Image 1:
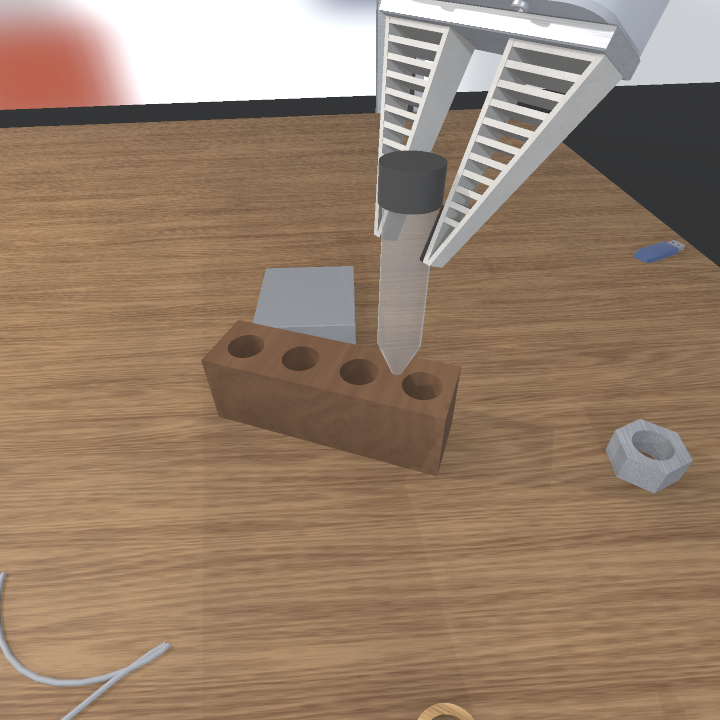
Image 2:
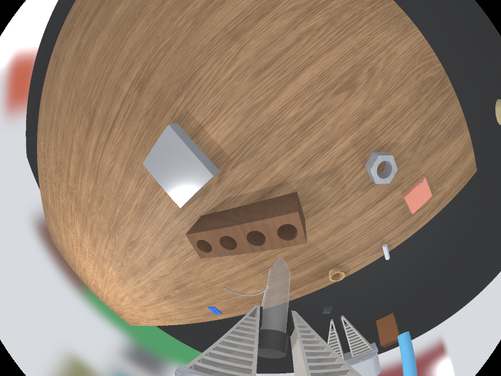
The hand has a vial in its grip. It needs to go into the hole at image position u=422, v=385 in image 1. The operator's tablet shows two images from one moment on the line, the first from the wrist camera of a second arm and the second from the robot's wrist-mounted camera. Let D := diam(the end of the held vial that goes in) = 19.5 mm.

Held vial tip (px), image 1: [396, 371]
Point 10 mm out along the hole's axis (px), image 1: [423, 371]
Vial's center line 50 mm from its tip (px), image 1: [404, 277]
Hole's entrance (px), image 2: [287, 232]
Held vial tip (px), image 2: [281, 259]
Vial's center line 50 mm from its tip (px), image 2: [276, 301]
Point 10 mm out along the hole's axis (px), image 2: [287, 238]
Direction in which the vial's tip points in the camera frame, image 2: [0.20, -0.36, 0.91]
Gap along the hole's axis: 20.7 mm
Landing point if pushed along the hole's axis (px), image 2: [282, 245]
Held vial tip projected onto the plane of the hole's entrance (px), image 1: [395, 402]
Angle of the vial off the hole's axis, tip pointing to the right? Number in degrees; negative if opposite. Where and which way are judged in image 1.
-1
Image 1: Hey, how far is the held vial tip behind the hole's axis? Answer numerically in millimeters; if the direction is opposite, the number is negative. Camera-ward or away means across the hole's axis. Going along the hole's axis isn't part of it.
-13.7
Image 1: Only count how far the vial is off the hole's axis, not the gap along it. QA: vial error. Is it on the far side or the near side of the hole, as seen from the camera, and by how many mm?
Near side, 13.7 mm
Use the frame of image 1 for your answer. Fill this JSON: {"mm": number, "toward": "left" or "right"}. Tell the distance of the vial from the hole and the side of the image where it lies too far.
{"mm": 12.9, "toward": "left"}
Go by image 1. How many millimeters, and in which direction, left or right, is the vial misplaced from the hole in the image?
12.9 mm, left
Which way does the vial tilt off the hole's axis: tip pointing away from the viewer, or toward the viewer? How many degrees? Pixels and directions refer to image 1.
Toward, 1°
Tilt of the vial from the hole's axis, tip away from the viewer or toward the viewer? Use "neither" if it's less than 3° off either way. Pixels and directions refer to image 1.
neither
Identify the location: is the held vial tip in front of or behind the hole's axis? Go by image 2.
Behind
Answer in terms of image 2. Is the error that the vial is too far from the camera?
Yes
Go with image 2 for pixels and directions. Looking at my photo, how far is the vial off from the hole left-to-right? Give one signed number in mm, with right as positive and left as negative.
-3.9 mm
